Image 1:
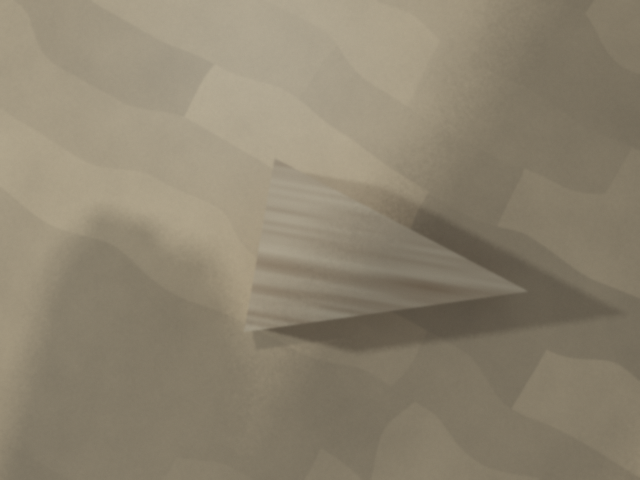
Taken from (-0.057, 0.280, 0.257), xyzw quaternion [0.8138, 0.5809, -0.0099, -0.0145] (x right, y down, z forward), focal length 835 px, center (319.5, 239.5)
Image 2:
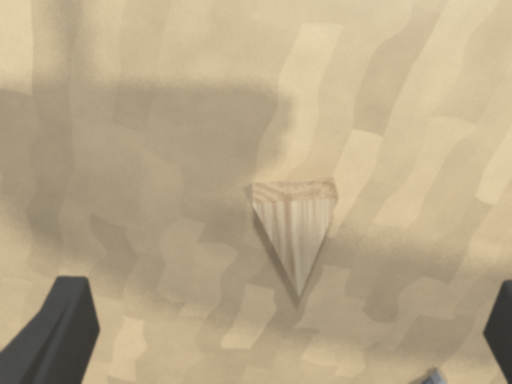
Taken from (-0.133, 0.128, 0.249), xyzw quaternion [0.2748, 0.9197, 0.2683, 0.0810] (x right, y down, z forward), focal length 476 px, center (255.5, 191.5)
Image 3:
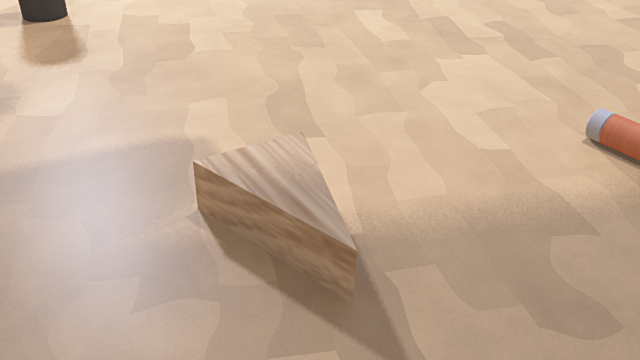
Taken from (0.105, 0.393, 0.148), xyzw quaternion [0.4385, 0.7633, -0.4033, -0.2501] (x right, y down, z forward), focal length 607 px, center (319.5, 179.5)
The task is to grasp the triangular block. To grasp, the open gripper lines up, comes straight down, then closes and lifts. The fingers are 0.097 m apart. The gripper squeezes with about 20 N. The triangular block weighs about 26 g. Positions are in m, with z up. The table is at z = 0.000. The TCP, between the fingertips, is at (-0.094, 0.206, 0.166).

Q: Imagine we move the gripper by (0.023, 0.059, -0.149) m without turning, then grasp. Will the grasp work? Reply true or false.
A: true

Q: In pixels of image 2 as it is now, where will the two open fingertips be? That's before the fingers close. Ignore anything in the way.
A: (211, 190) and (379, 192)

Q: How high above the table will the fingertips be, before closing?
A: 0.017 m
